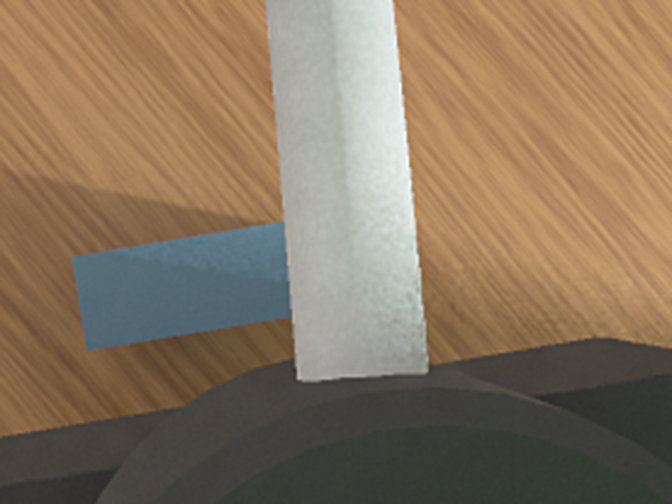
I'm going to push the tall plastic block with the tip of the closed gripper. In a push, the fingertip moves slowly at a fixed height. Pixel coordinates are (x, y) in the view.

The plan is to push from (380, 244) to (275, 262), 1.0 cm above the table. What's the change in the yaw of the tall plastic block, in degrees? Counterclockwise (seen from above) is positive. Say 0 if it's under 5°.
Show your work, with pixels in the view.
In the view, it goes mostly left.
The center of mass is at (195, 279). Projected to the push's height, it's at (189, 276).
The push's line passes through the center of mass.
Pushing left, through the center of mass, slides it with almost no turn.
Answer: 0
